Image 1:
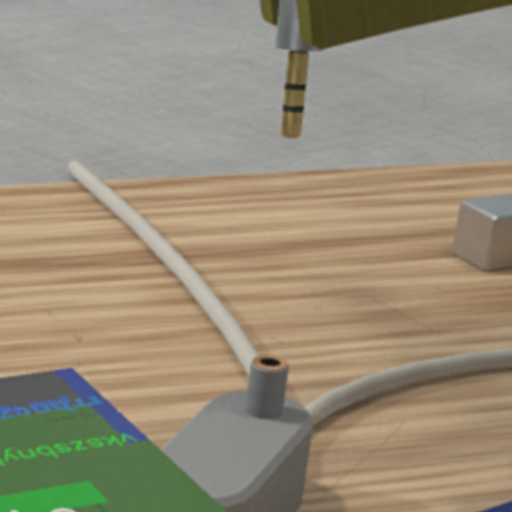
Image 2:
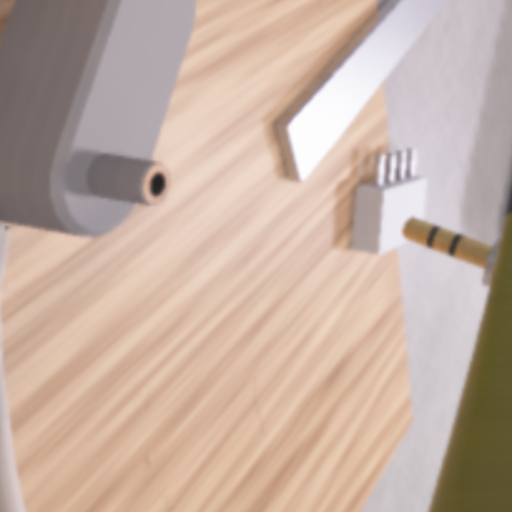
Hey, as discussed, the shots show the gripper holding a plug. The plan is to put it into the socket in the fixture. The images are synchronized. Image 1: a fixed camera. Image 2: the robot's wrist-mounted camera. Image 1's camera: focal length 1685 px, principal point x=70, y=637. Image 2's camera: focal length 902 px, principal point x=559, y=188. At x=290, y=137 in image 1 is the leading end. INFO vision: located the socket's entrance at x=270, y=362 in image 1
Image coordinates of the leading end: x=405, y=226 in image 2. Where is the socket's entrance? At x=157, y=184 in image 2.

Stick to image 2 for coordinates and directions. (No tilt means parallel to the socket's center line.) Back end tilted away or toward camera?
away
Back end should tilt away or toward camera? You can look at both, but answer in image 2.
toward
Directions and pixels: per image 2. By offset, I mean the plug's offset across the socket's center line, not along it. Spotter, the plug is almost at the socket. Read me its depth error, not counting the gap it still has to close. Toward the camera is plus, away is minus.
-2 mm
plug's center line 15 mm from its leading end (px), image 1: x=299, y=43
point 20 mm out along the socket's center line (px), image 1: x=284, y=256
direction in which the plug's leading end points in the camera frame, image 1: [-0.05, 0.93, 0.37]
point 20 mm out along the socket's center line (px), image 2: x=274, y=203
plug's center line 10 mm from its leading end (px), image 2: x=468, y=250
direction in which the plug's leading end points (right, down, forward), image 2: [-0.93, -0.33, 0.17]
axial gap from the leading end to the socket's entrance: 40 mm
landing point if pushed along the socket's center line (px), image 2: x=163, y=186
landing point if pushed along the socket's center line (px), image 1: x=261, y=360
